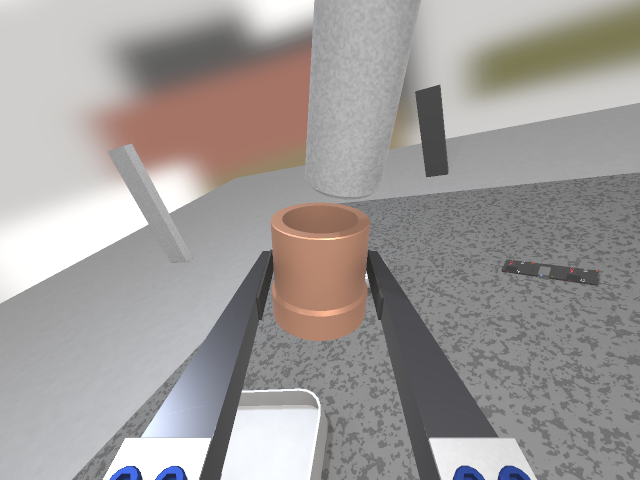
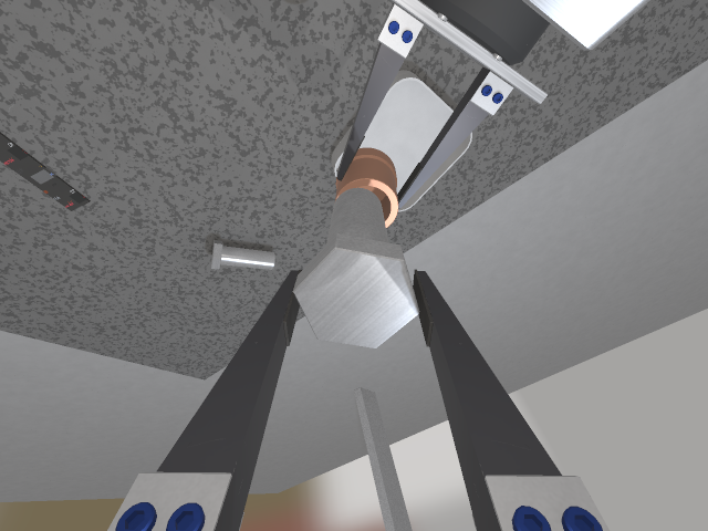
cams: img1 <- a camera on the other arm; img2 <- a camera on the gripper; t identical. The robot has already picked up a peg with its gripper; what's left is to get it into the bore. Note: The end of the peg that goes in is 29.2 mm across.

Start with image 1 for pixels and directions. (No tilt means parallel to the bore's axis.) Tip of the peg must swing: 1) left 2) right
2
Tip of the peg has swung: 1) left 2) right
1
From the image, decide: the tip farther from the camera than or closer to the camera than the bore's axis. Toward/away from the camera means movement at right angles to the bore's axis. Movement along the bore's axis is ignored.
closer
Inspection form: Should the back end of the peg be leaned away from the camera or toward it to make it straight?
The back end should be leaned 10° away from the camera.
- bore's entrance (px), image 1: [320, 217]
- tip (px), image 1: [342, 184]
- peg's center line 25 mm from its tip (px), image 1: [351, 115]
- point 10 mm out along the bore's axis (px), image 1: [320, 194]
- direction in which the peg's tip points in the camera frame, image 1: [-0.08, 0.81, 0.58]
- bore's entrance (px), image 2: [366, 208]
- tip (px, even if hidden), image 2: [357, 210]
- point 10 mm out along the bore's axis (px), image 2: [366, 216]
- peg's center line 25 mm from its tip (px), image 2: [357, 227]
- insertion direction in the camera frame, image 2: [0.03, -0.64, 0.76]
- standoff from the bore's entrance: 15.6 mm
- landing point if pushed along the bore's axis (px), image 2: [358, 198]
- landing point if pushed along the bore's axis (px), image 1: [340, 221]
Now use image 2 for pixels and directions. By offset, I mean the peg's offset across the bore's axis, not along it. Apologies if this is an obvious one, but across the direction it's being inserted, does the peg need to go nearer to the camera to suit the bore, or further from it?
further
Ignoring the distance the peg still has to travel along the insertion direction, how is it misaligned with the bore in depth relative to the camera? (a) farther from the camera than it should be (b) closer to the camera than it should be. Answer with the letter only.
b
